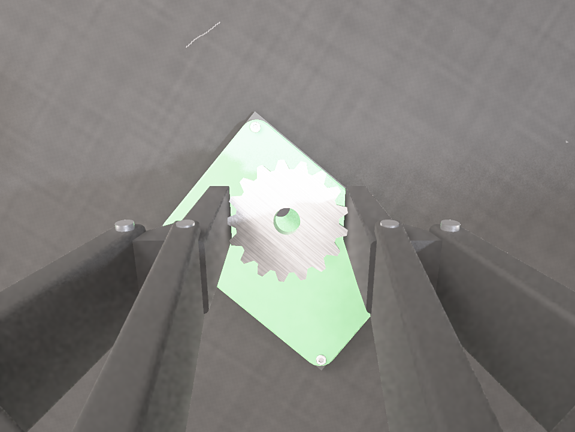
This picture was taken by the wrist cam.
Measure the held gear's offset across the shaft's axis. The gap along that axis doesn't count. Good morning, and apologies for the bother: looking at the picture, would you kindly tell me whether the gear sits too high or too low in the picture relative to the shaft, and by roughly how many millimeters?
Too low, by 3 mm
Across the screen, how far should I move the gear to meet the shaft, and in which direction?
3 mm to the left
